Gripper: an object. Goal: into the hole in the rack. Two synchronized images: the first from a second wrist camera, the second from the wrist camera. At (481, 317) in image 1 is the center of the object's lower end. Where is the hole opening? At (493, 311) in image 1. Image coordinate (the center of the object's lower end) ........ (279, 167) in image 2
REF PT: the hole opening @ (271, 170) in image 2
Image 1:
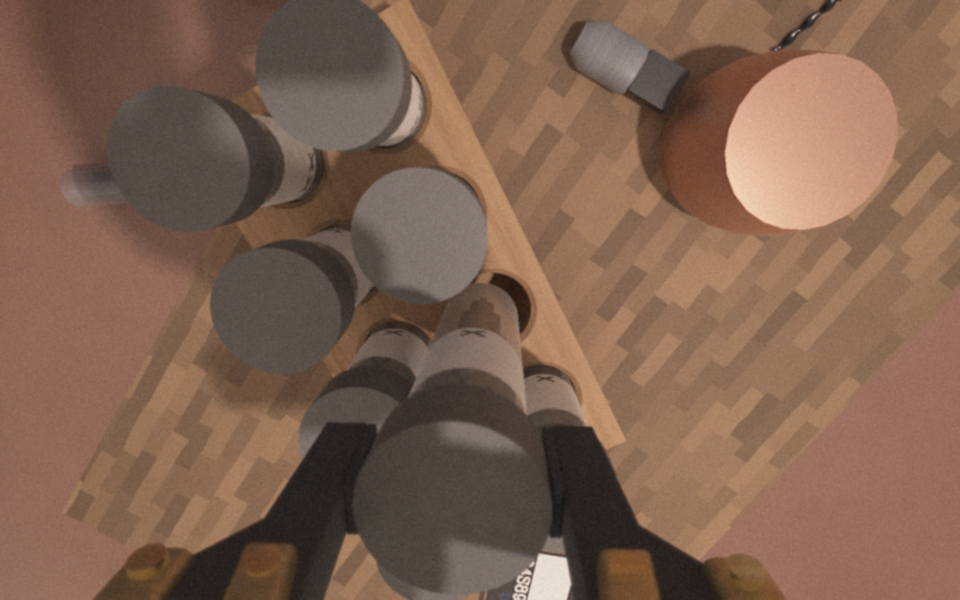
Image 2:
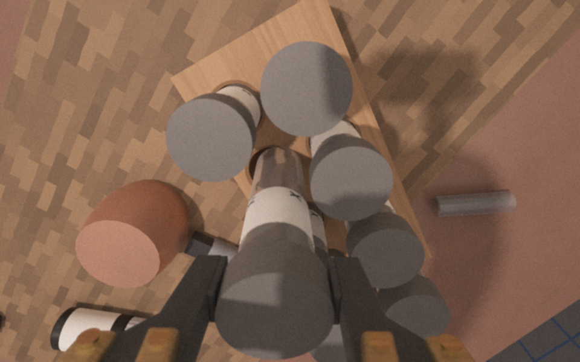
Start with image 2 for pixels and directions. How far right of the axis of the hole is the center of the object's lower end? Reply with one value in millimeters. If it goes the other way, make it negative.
4.0
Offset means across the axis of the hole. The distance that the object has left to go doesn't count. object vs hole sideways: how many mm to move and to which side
4.0 mm, left
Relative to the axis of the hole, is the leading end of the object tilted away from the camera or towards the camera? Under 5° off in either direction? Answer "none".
none
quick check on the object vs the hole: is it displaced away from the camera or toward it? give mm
toward the camera, 2.9 mm
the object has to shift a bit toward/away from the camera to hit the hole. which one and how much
away, 2.9 mm
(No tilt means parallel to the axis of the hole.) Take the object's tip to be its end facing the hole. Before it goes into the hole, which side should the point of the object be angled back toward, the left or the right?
It should be angled back toward the right.
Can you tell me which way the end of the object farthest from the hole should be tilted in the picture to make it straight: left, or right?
Left
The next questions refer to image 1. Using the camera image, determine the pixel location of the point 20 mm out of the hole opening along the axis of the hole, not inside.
(493, 328)
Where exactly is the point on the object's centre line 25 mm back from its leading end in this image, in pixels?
(477, 339)
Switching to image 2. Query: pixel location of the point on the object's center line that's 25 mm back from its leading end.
(278, 185)
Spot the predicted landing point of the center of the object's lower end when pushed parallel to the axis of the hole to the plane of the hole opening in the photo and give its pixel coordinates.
(279, 167)
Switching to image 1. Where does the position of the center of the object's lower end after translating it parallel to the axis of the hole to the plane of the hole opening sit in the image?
(481, 317)
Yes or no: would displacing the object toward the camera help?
Yes
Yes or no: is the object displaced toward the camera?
No
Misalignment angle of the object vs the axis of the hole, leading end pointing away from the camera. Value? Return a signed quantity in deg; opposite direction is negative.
1
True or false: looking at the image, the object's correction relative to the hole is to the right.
True
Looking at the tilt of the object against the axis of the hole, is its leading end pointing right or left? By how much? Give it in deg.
2° right
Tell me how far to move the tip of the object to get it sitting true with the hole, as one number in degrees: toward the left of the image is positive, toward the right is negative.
2°
